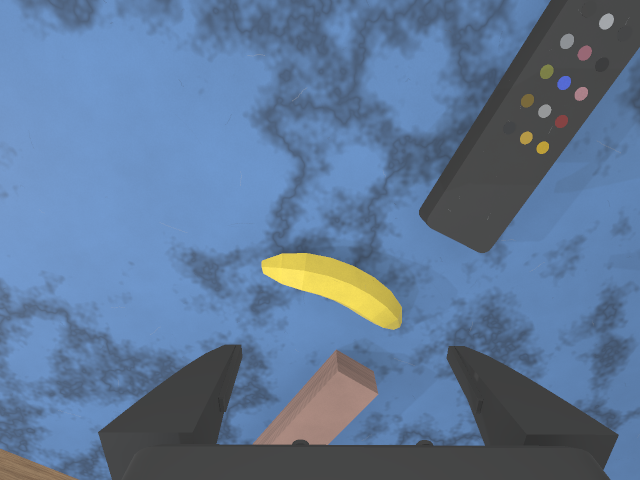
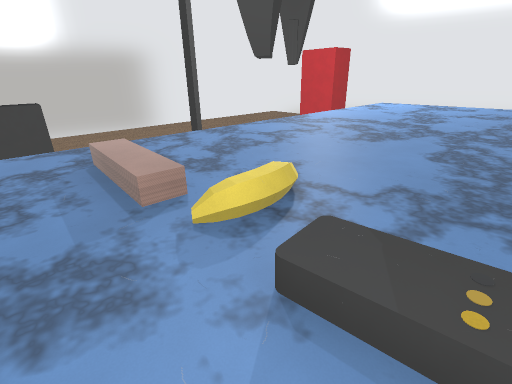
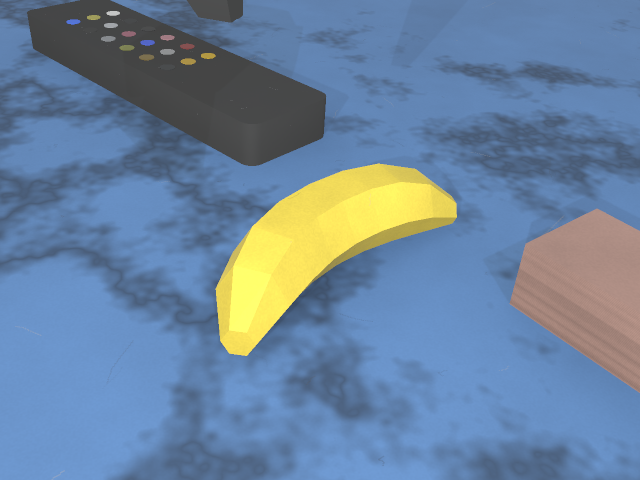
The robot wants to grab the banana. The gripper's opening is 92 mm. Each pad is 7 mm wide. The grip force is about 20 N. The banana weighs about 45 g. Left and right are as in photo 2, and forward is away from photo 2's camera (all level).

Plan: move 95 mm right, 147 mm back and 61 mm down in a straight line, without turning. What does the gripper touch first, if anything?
Nothing
